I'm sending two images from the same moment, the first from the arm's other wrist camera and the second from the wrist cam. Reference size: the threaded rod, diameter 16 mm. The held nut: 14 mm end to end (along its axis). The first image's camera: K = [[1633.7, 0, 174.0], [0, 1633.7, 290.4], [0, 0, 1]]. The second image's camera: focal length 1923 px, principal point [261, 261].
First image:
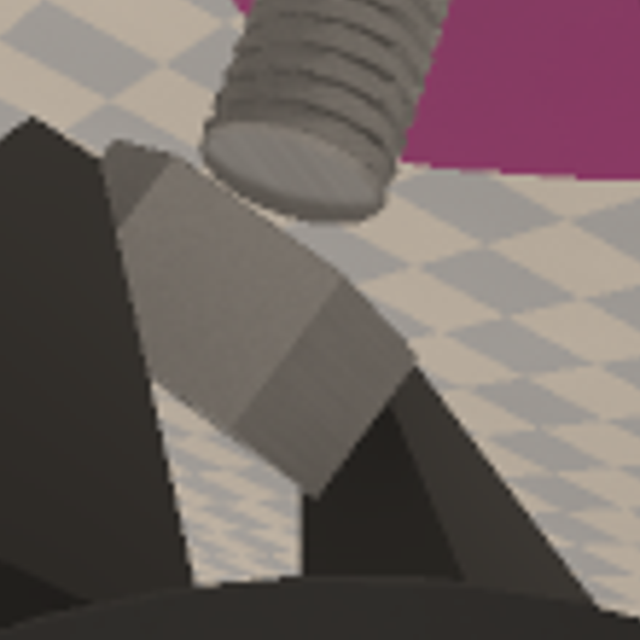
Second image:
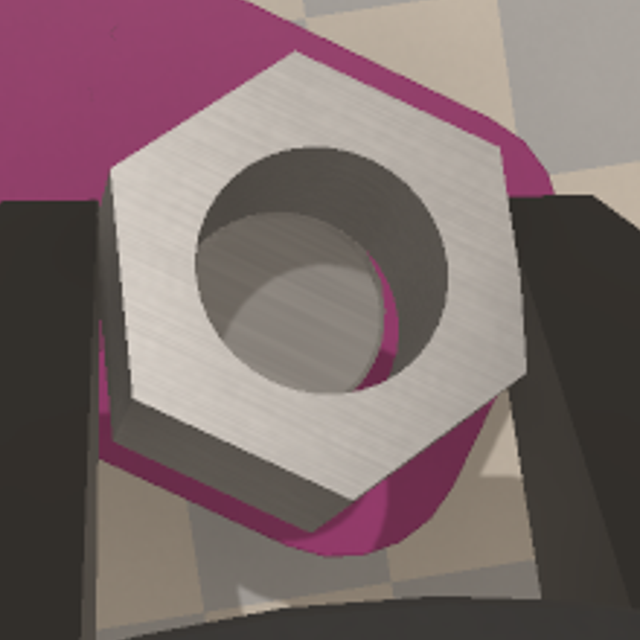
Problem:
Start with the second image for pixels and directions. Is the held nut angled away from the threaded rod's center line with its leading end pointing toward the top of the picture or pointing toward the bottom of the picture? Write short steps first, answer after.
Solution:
Leading end at [284, 323]
10 mm back along its center line: [312, 284]
If it were straight, that would be at [292, 337]
The difference has a component of 52.8 px toward the top of the picture
At about 15.38 px/mm, that's 52.8 / 15.38 = 3.4 mm
Its rear end leans asin(3.4 / 10) = 20° that way, so its leading end points toward the bottom of the picture
=> down
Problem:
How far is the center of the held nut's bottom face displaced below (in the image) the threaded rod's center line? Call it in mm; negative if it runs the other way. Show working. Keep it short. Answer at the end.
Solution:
Leading end at [284, 323], threaded rod at [280, 317]
Gap along the axis ≈ 5.7 mm
Pushed straight on, it lands at [281, 315]
Its miss has a component of 1.5 px toward the top of the picture
Scale that way ≈ 13.69 px/mm
Offset = 1.5 / 13.69 = 0.1 mm
=> -0.1
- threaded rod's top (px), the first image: [288, 181]
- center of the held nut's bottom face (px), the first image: [265, 244]
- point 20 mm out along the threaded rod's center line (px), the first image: [207, 411]
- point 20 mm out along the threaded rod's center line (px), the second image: [294, 346]
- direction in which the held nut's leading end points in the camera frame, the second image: [-0.17, 0.28, 0.94]
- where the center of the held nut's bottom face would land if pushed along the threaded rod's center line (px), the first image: [287, 181]
